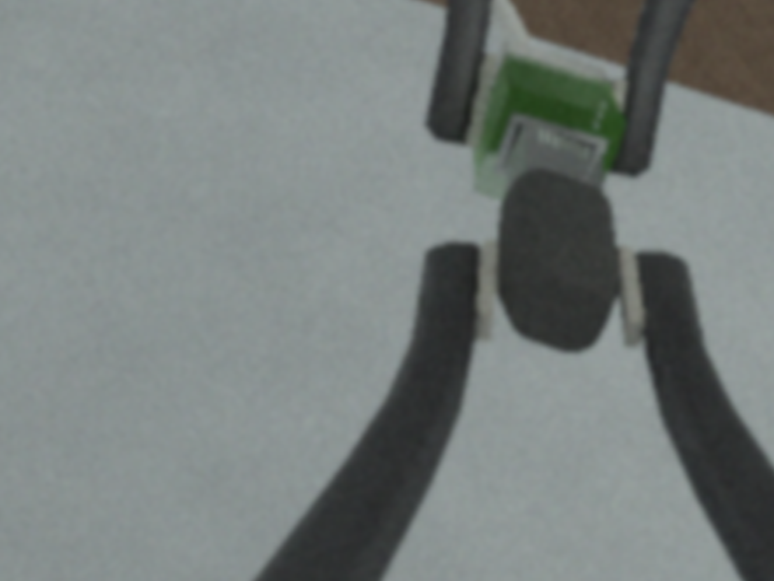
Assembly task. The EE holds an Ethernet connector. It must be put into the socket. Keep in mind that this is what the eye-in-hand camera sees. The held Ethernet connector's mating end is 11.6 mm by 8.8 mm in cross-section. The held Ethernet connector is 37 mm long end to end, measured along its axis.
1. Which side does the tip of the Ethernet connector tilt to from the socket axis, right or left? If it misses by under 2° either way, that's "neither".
right
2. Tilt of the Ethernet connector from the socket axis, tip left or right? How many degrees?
right, 5°
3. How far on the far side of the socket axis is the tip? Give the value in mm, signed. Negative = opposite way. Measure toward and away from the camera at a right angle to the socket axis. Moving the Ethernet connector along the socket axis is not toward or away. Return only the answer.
-1.8
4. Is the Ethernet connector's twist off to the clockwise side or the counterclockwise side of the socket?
clockwise
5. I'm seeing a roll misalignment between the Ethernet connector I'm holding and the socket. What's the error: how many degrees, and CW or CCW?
5° CW
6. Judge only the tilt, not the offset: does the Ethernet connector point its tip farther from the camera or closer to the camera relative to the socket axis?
closer
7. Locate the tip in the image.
[554, 155]
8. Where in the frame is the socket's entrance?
[550, 156]
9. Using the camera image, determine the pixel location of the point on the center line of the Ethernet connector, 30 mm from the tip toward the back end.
[558, 278]
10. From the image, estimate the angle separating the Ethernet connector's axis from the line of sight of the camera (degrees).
28°
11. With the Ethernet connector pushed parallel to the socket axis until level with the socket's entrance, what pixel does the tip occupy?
[551, 144]
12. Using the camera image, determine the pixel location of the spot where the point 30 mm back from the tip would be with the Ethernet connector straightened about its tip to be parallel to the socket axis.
[576, 255]
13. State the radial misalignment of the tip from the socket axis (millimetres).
1.9 mm
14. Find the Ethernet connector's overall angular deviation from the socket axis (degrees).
7°
